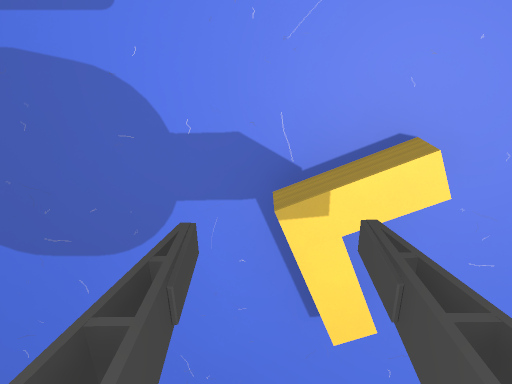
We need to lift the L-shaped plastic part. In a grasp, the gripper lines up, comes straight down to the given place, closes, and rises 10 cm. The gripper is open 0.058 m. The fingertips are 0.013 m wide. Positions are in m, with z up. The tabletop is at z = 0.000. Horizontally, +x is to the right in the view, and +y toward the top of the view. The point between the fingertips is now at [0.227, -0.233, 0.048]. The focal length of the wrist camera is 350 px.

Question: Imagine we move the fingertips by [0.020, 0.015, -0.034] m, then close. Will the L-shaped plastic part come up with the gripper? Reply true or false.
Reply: false
